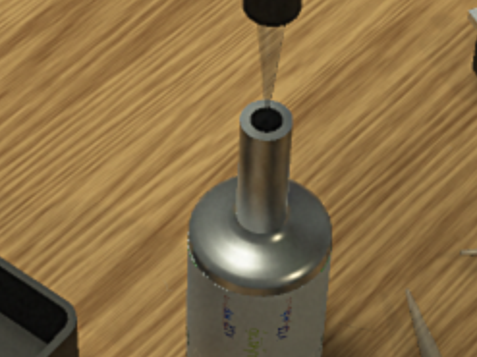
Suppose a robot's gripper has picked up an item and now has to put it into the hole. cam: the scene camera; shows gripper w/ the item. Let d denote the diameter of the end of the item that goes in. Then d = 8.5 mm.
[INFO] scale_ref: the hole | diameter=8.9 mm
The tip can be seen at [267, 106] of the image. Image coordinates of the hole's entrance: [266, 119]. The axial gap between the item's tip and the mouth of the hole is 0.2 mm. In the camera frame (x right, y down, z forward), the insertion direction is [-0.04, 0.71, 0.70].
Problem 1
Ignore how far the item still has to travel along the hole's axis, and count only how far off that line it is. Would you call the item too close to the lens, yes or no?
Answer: No

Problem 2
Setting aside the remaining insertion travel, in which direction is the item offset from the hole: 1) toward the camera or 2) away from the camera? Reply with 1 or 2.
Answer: 2

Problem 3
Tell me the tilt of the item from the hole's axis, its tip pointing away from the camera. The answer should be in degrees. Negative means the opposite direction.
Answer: +1.3

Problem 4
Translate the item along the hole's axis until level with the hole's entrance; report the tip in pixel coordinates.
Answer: [267, 106]

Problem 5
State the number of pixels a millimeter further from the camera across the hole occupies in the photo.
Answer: 2.9

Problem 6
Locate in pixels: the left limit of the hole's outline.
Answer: [249, 118]

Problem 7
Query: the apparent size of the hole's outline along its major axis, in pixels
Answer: 33 px

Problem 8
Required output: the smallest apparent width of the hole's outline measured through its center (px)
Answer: 25 px

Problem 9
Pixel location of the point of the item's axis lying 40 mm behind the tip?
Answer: [272, 5]

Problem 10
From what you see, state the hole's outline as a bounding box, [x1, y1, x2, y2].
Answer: [249, 107, 283, 132]
